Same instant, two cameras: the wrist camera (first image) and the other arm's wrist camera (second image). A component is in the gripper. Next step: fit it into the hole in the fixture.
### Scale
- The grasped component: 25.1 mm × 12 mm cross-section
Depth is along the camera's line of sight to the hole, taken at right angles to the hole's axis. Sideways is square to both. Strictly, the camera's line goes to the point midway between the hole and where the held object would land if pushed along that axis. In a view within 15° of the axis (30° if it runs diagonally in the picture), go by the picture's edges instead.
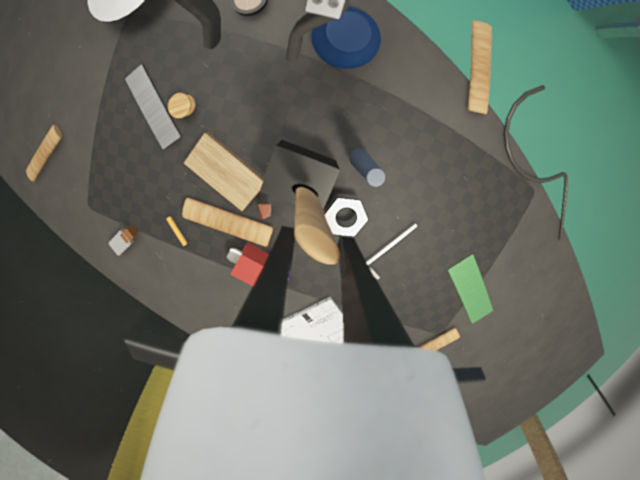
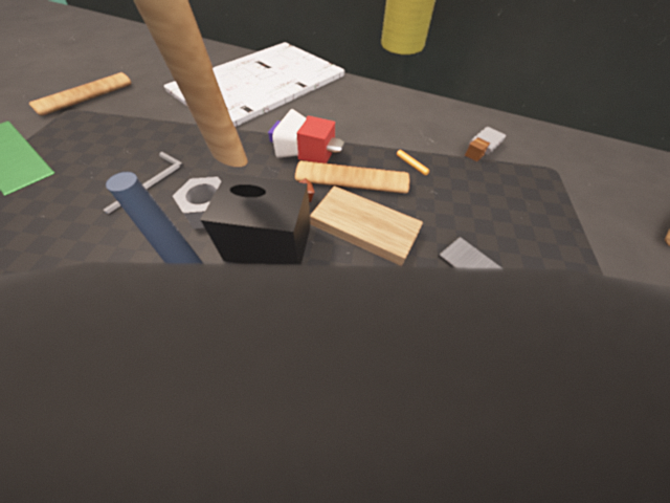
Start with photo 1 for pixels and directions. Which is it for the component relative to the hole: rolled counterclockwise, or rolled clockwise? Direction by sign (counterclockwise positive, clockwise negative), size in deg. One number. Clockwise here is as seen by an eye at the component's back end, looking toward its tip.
-21

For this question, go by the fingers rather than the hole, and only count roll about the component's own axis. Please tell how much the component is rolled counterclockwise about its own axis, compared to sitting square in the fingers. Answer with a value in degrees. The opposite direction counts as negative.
-32

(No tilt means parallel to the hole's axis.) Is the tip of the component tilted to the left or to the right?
The tip is tilted to the left.

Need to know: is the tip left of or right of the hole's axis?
right

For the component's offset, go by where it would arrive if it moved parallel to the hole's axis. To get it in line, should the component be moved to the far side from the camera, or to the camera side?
To the far side from the camera, 2.9 mm.

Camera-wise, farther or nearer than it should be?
Nearer

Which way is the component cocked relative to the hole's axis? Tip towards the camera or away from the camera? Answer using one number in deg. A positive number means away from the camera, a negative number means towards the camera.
7

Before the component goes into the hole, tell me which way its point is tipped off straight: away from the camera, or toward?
Away

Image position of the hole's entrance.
(305, 191)

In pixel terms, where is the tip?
(308, 199)

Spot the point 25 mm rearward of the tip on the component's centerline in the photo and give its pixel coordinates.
(310, 205)

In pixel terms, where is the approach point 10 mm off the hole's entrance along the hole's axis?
(304, 195)

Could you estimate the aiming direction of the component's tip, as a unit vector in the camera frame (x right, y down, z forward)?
[-0.07, -0.33, 0.94]

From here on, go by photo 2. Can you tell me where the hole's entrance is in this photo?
(247, 190)

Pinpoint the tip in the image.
(230, 158)

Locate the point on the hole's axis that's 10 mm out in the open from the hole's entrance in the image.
(244, 179)

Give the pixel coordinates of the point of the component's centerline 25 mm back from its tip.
(213, 121)

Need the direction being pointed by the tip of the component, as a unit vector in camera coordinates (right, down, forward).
[0.00, 0.46, 0.89]

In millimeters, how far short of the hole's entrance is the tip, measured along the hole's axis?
29.3 mm

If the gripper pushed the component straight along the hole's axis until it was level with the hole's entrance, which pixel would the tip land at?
(242, 194)

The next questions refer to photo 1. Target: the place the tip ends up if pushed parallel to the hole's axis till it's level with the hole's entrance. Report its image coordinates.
(309, 189)
